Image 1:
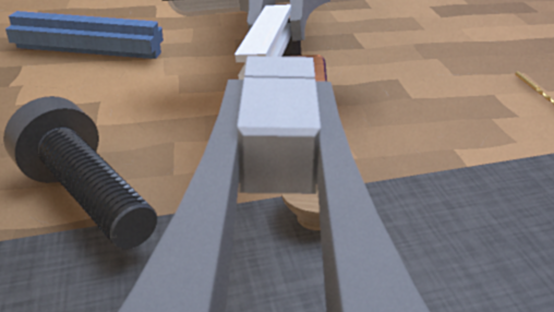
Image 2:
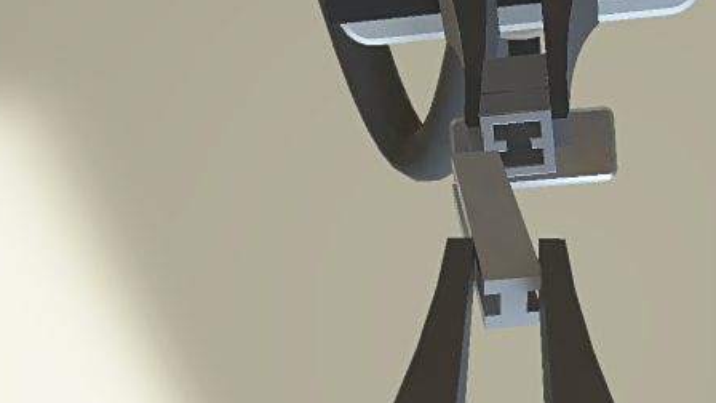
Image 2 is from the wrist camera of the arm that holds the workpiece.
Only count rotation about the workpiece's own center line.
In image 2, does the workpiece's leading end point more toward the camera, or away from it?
Away
